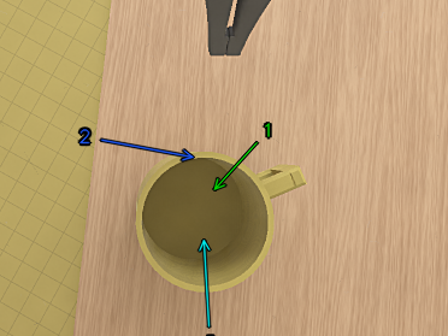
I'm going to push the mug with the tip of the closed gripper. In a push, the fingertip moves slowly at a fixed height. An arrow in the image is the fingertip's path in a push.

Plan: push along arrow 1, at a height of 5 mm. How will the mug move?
It slides along with almost no turn.
